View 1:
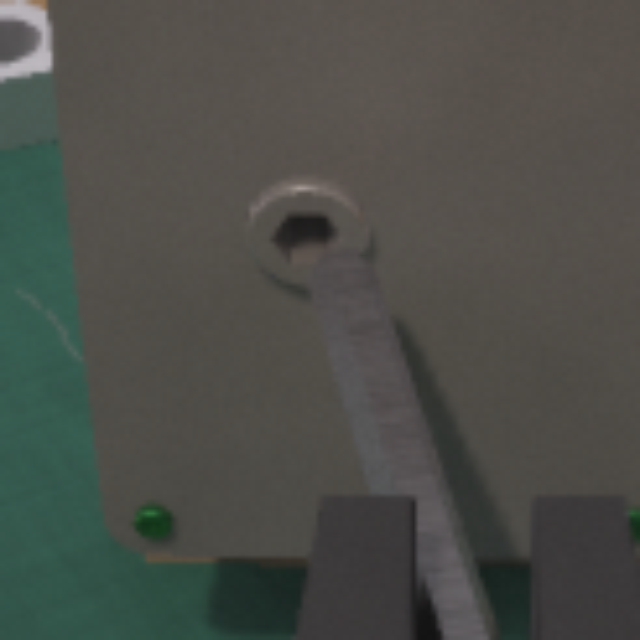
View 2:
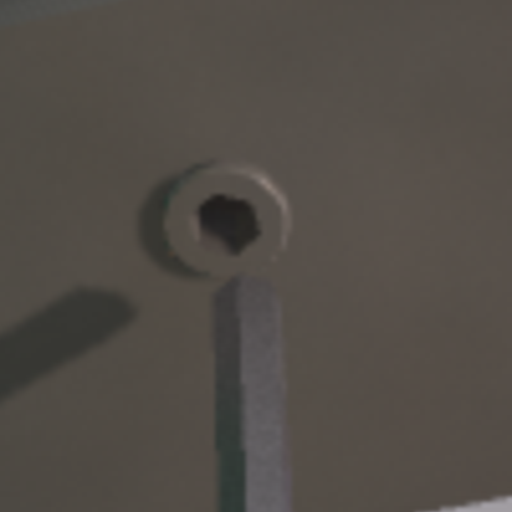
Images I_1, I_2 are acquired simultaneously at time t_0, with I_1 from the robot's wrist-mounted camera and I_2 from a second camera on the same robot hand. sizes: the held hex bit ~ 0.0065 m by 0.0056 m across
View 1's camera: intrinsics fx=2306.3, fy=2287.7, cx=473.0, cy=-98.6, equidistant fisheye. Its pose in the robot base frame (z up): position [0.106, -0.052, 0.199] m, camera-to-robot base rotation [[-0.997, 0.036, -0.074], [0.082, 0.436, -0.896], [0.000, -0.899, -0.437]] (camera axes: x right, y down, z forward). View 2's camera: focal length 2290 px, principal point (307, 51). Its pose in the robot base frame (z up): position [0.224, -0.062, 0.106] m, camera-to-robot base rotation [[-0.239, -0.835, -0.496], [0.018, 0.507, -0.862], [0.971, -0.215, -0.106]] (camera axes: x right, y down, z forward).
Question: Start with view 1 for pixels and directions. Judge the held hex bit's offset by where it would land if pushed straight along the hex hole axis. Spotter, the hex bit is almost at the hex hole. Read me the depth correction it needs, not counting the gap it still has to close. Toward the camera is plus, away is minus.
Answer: -2 mm
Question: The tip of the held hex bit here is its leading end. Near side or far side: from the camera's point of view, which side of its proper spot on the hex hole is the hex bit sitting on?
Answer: Near side
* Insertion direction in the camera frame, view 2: [0.00, -0.44, 0.90]
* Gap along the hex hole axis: 7 mm
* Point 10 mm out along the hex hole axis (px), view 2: (220, 281)
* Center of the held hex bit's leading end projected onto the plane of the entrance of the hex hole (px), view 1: (343, 228)
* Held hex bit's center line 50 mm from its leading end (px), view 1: (456, 633)
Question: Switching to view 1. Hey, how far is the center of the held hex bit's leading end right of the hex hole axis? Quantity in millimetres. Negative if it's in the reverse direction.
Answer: 3
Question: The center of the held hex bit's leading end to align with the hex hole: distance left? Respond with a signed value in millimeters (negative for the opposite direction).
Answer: 3
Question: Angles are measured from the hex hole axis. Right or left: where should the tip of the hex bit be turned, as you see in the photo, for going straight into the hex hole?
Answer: right
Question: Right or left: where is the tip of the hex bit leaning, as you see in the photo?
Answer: left
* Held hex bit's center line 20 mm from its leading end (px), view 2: (253, 464)
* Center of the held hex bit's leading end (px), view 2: (246, 296)
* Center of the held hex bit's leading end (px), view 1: (339, 271)
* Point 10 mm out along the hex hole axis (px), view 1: (300, 299)
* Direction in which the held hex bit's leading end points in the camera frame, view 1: [-0.22, -0.43, 0.88]
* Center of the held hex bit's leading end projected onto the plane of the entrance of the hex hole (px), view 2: (248, 254)
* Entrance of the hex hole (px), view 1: (307, 239)
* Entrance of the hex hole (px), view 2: (224, 225)
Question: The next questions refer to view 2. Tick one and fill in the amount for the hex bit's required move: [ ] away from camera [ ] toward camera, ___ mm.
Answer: Toward camera, 3 mm
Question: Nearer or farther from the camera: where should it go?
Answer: nearer
